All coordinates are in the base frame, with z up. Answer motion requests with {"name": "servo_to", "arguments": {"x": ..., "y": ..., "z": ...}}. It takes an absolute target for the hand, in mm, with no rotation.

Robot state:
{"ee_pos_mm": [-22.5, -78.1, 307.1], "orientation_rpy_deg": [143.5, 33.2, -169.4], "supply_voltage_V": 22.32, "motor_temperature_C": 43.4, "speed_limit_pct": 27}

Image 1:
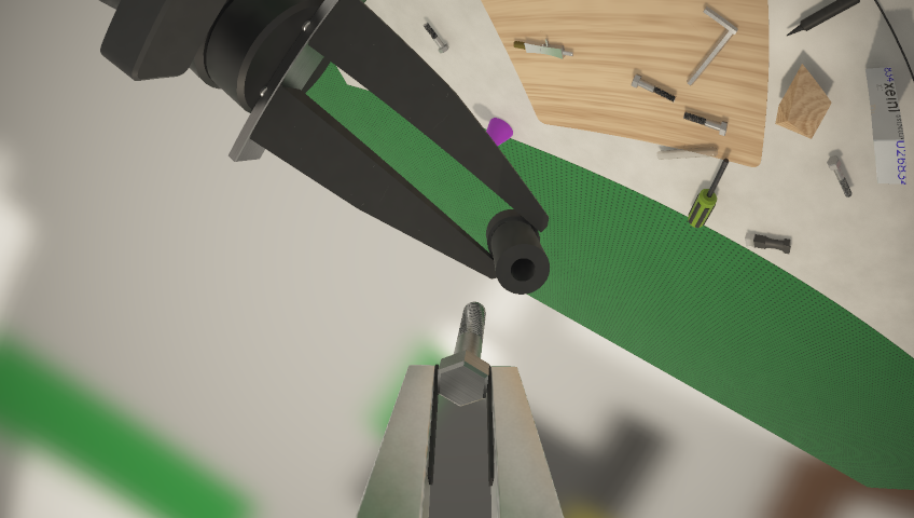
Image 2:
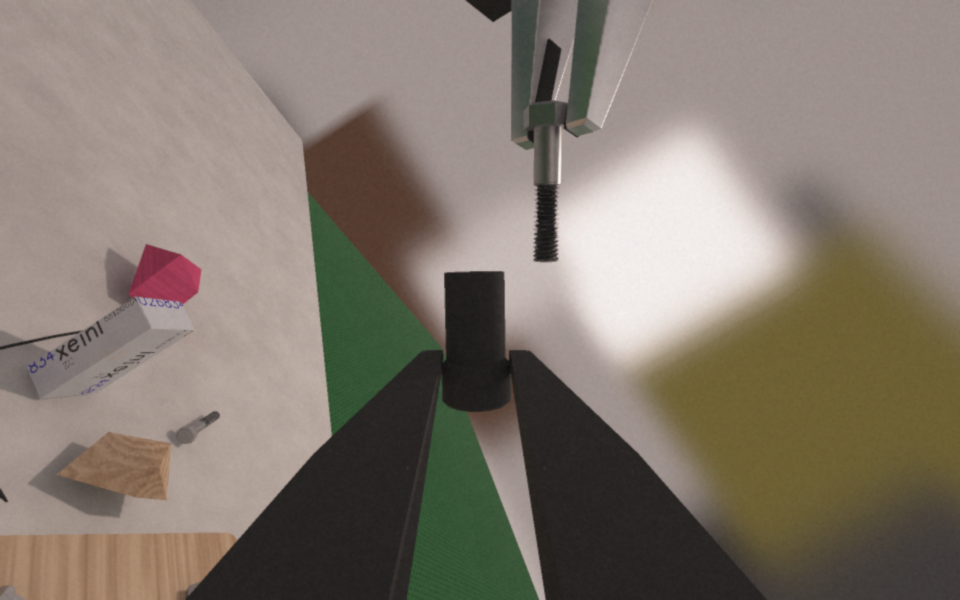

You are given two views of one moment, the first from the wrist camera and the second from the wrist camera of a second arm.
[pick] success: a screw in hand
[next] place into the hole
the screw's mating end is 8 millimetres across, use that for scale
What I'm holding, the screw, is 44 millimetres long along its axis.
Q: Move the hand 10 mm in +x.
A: {"name": "servo_to", "arguments": {"x": -12.5, "y": -78.1, "z": 307.1}}
